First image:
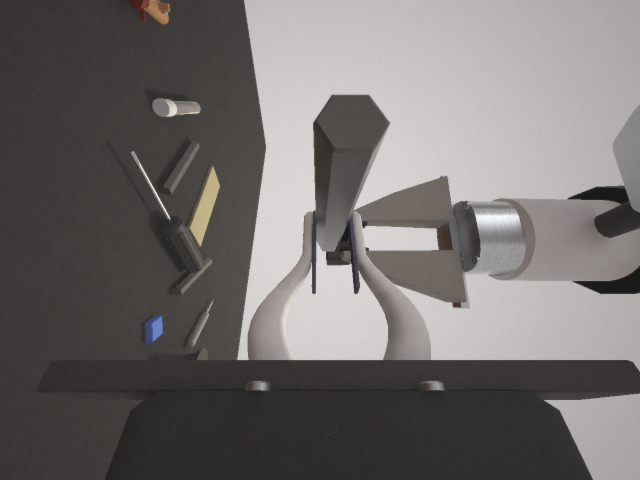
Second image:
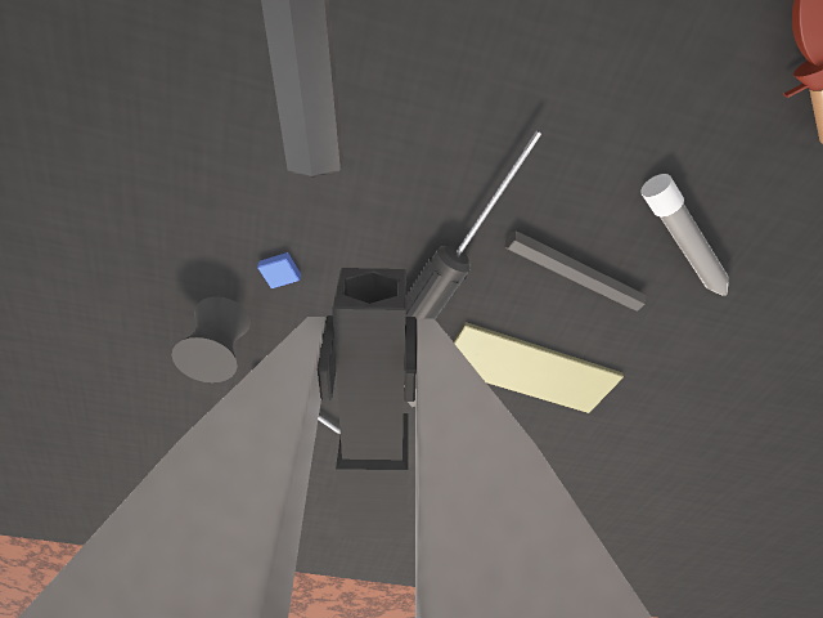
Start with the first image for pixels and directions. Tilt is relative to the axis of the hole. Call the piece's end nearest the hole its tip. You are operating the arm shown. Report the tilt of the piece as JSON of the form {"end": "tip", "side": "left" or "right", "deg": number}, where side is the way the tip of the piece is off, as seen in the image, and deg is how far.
{"end": "tip", "side": "left", "deg": 3}
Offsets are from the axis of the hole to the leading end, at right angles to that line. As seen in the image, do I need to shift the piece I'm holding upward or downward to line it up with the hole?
upward
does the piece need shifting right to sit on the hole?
yes
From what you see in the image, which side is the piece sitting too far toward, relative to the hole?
The left
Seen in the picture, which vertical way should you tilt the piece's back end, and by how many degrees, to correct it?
Up, 2°
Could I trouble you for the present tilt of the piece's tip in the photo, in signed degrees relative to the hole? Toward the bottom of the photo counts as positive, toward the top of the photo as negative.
-2°
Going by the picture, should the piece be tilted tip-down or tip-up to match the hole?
tip-down
